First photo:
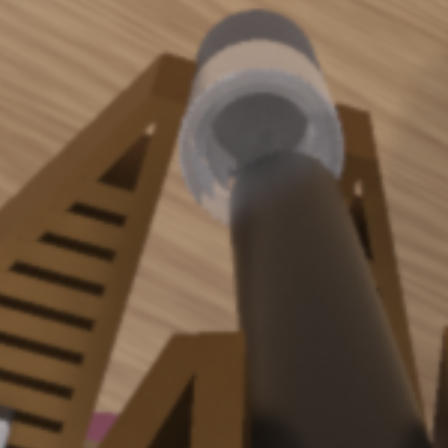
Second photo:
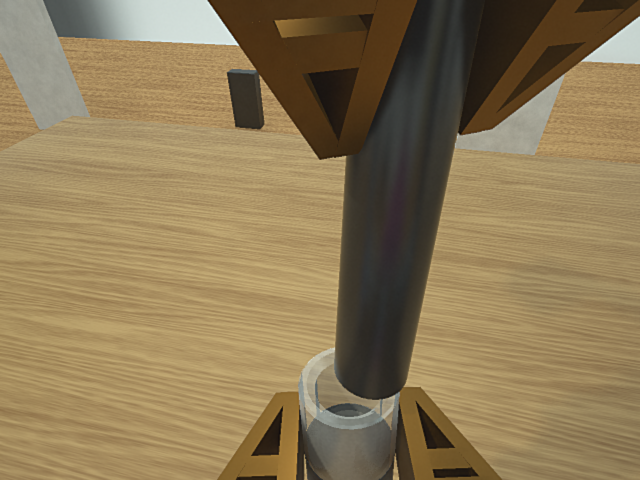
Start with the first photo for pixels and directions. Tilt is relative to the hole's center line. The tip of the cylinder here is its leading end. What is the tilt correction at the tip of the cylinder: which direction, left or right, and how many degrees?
Right, 2°

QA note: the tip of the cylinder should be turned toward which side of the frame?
Right

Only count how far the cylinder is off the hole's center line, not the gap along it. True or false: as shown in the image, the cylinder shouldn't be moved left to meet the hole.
False

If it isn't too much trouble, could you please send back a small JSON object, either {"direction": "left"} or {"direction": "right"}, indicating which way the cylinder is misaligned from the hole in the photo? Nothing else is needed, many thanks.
{"direction": "right"}

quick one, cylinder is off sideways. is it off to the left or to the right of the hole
to the right

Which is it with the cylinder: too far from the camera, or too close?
Too far from the camera, 4.3 mm.

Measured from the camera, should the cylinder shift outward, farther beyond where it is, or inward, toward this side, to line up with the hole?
Inward

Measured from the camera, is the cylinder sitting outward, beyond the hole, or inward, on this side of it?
Outward

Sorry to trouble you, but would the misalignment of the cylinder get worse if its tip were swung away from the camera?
No

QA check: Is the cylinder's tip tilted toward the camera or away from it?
The tip is tilted 4° toward the camera.

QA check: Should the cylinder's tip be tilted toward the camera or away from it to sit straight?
The tip should be tilted 4° away from the camera.
